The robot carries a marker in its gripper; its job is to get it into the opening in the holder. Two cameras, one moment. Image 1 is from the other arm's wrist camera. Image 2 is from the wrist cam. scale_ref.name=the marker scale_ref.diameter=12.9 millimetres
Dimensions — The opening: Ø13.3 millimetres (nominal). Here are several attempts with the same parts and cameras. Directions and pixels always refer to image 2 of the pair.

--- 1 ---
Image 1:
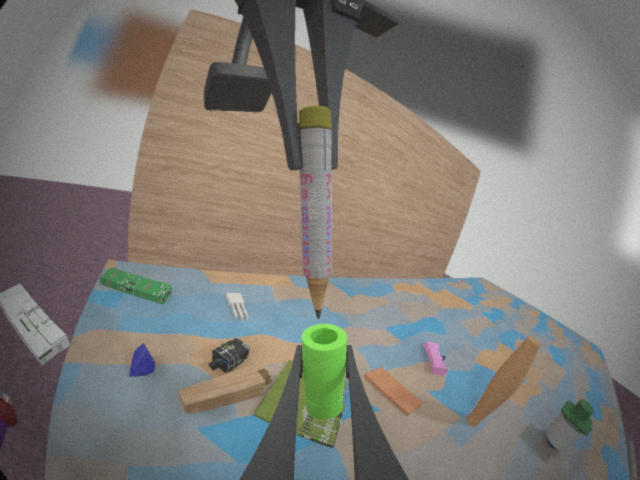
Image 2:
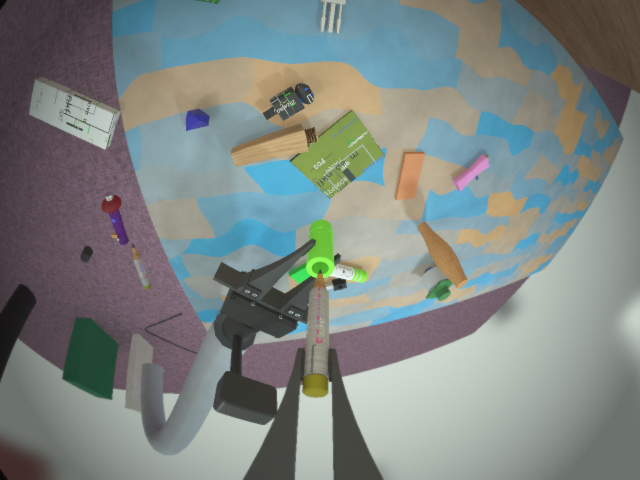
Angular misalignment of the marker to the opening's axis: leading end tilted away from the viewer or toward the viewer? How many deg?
0°
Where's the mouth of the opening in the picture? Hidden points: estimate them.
(320, 268)
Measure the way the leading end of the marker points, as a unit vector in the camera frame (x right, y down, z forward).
[0.02, -0.56, 0.83]

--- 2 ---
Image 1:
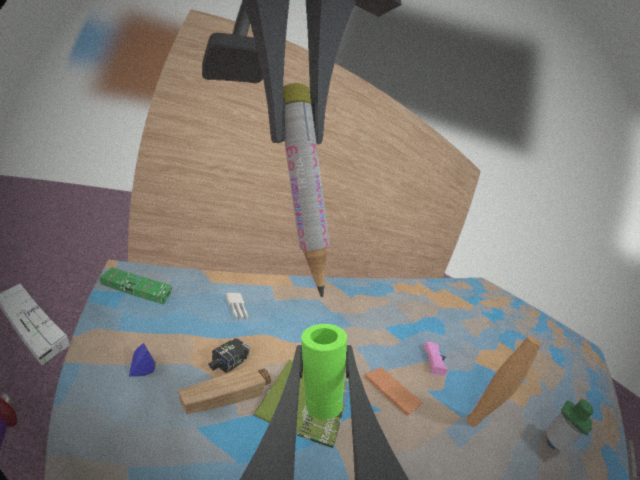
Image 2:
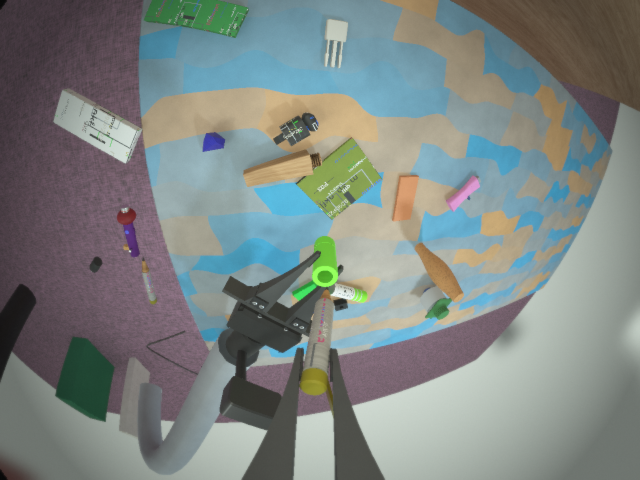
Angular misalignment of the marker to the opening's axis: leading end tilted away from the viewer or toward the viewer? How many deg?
away, 6°
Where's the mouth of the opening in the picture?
(325, 276)
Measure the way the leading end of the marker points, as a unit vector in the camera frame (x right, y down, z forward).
[0.08, -0.35, 0.93]

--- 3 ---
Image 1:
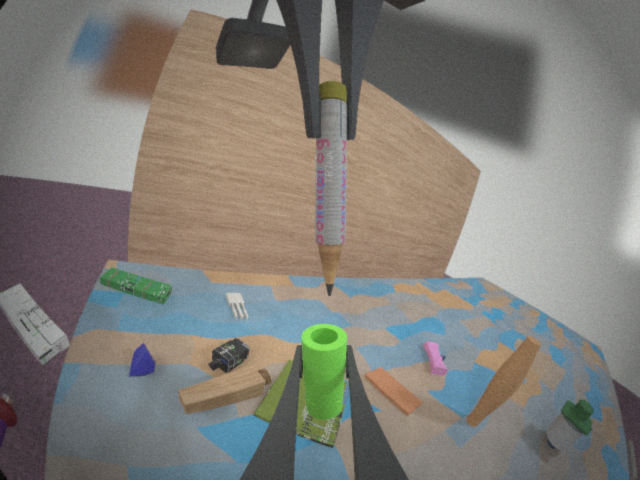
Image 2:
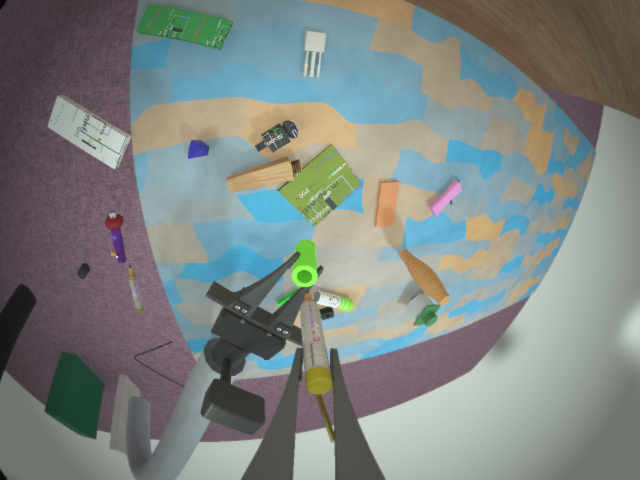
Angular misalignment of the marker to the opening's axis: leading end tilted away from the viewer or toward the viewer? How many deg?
away, 5°
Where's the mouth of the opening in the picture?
(304, 276)
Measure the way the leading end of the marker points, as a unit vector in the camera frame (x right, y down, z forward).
[-0.12, -0.31, 0.94]
